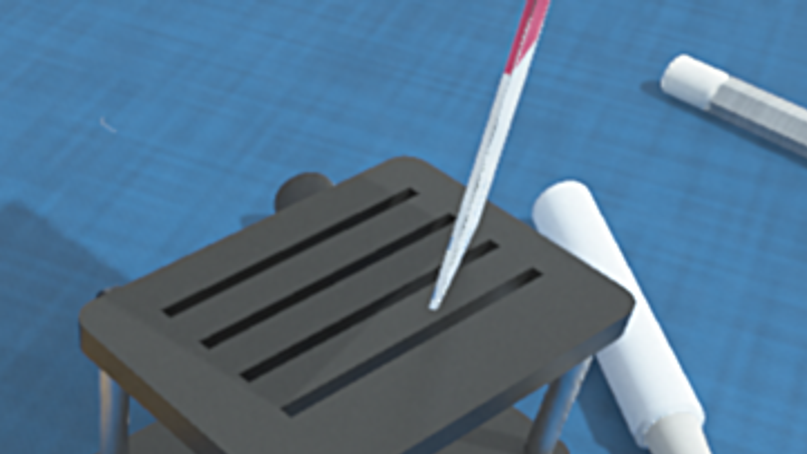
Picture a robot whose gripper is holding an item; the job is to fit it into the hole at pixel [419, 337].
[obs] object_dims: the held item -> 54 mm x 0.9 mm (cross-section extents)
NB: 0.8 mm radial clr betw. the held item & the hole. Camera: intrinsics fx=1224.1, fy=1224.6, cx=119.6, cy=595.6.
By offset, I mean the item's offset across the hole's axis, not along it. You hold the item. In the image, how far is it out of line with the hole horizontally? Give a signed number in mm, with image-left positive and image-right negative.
-2 mm
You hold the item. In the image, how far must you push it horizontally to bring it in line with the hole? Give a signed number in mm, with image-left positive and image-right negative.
+2 mm
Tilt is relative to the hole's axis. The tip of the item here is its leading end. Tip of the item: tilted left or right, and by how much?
Left by 2°
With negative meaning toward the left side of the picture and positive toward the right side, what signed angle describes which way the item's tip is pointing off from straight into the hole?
-2°
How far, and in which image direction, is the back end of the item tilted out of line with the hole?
2° to the right
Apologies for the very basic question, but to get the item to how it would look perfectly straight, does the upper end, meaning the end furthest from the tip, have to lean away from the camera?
No
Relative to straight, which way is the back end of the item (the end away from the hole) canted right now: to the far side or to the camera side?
Far side
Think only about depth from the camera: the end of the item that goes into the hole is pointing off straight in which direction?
Toward the camera
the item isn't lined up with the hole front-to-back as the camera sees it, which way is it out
back, away from the camera
